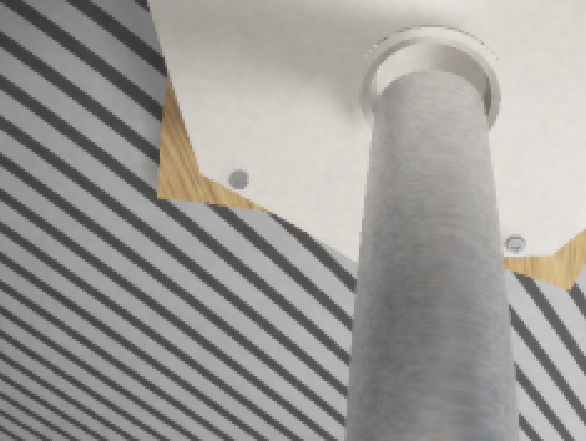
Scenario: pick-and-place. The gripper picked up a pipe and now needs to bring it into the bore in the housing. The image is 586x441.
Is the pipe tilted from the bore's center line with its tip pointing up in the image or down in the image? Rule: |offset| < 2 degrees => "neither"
Up
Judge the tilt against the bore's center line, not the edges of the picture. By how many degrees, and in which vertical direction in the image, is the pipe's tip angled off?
16.0° up
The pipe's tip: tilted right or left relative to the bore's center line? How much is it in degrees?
0.6 degrees left
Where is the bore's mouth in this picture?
[430, 98]
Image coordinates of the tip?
[429, 114]
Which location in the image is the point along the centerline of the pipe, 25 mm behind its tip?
[430, 173]
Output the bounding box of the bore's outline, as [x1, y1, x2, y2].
[368, 44, 492, 151]
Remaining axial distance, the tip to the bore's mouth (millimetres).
Hard to tell when looking along the axis: roughly 5 to 22 mm. A side view would help.
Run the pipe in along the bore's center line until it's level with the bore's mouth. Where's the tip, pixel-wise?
[430, 102]
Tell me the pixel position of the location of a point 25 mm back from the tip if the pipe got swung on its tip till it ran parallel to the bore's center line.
[428, 144]
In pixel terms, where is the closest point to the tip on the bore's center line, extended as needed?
[430, 109]
